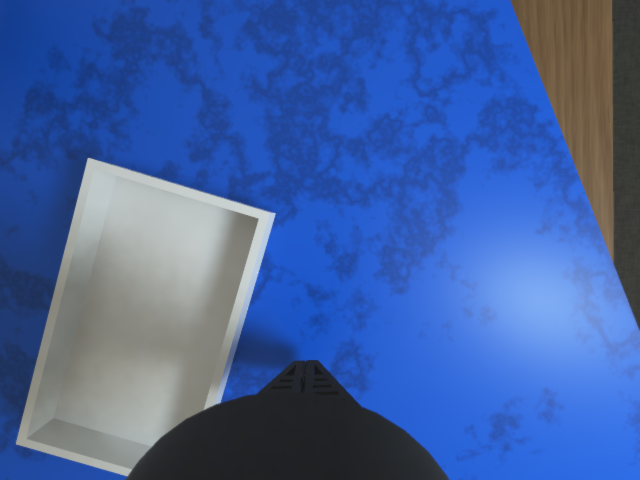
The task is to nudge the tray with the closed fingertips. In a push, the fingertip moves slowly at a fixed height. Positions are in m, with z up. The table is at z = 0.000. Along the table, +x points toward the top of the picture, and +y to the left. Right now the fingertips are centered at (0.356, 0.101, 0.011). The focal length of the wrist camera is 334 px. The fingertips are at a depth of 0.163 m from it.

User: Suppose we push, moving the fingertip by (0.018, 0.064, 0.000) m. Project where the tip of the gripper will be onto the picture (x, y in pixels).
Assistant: (175, 335)

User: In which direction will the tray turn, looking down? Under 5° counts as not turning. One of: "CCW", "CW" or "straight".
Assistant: straight

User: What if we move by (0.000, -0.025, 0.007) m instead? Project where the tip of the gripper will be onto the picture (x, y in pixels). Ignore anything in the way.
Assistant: (360, 379)

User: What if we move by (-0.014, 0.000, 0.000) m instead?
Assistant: (306, 399)
